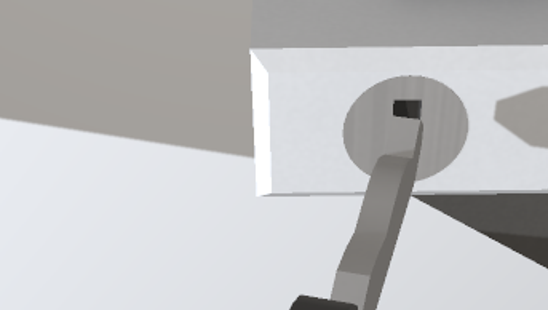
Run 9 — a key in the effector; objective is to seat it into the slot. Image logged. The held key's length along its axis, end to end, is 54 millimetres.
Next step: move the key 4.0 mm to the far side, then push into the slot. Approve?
Not yet. Swing the key's rear end 15.1° right and 3.5° to the far side, pivoting on its leading end. Then make that move, and push it straight in.
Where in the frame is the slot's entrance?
[405, 131]
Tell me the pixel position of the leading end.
[409, 132]
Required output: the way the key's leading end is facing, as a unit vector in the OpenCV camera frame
[0.26, -0.65, 0.71]
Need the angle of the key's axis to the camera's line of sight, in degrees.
33.1
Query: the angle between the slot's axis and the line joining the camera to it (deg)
33.2
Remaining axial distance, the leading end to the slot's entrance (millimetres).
6.5 mm
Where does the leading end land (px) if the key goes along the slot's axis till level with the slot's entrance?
[403, 98]
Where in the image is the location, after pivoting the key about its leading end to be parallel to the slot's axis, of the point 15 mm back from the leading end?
[425, 224]
